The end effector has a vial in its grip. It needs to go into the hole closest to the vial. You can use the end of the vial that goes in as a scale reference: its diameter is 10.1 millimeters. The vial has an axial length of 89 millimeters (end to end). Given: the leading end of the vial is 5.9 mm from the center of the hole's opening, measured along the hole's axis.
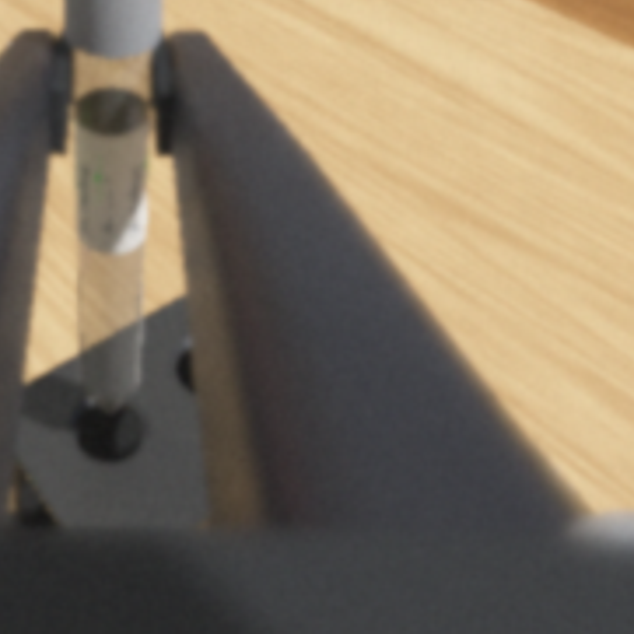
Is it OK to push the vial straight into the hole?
Yes. It's lined up and straight, so guide it straight in.
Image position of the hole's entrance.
(108, 427)
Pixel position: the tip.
(108, 407)
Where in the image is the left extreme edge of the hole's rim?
(74, 427)
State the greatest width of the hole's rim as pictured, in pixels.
69 px
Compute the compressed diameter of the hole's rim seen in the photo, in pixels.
62 px
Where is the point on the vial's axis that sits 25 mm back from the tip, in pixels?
(109, 312)
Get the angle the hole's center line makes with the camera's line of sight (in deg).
33 degrees
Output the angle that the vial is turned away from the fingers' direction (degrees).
73 degrees
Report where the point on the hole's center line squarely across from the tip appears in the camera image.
(108, 407)
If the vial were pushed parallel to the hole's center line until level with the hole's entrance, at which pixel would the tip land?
(108, 427)
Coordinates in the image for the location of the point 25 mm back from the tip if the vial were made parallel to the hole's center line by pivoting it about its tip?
(109, 311)
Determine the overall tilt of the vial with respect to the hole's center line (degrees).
0 degrees
